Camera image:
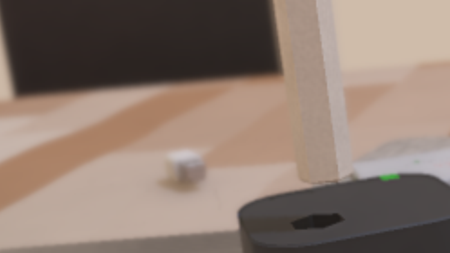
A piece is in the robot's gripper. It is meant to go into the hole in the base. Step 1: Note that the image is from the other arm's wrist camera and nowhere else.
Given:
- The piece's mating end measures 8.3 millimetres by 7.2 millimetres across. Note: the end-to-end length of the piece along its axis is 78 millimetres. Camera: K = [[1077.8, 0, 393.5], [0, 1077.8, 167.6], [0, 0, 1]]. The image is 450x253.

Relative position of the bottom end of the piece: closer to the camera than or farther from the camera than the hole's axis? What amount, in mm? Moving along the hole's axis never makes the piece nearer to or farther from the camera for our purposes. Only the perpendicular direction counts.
closer, 1.4 mm

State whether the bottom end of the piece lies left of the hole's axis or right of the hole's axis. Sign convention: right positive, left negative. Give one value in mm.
2.2

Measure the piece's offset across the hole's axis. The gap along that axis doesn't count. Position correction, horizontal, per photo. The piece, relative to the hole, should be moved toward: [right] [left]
Left

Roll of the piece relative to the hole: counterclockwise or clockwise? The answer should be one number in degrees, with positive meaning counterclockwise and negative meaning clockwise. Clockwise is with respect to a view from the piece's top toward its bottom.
16.1

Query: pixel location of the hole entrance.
(317, 221)

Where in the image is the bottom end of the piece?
(326, 178)

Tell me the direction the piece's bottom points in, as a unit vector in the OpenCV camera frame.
[0.12, 0.97, 0.23]

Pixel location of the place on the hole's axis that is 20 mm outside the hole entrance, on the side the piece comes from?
(299, 89)

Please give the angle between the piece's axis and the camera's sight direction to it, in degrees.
76.8°

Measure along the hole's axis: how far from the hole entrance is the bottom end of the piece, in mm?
6.7 mm

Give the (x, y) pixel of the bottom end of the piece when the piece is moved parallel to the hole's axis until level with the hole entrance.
(332, 221)
